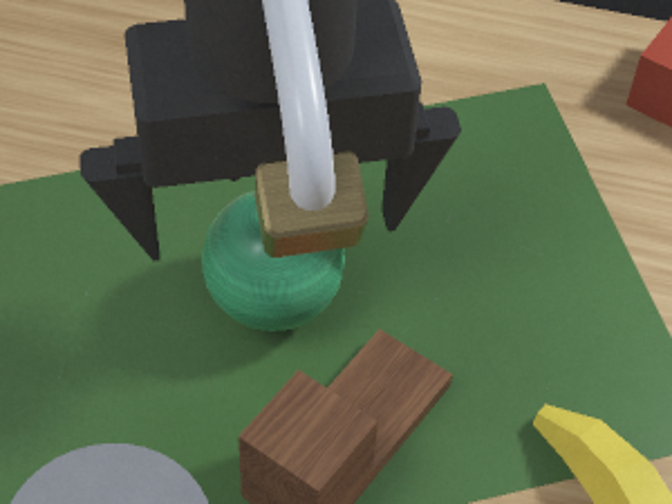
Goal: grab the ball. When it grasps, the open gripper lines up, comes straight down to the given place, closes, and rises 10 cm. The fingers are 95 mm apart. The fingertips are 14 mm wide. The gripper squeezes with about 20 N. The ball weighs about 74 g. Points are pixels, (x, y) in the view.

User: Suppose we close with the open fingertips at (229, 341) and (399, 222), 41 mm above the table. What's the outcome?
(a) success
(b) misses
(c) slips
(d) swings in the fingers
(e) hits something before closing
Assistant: c
